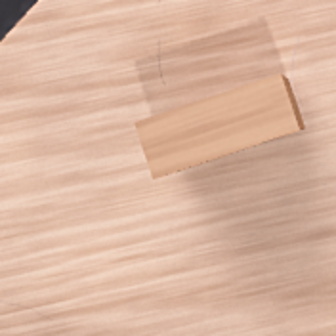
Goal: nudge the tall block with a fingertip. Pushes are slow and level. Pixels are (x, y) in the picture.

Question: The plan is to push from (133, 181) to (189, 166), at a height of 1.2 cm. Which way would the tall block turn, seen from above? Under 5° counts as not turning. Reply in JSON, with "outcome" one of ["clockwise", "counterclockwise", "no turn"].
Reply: {"outcome": "counterclockwise"}
